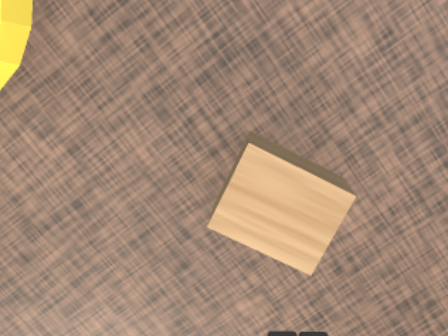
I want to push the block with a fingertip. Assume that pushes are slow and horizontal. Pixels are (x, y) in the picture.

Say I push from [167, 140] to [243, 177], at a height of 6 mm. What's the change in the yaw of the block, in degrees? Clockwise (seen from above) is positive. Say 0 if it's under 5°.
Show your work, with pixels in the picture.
In the picture, it goes mostly right.
The center of mass is at [279, 200]. Projected to the push's height, it's at [278, 193].
The push's line passes through the center of mass.
Pushing right, through the center of mass, slides it with almost no turn.
Answer: 0
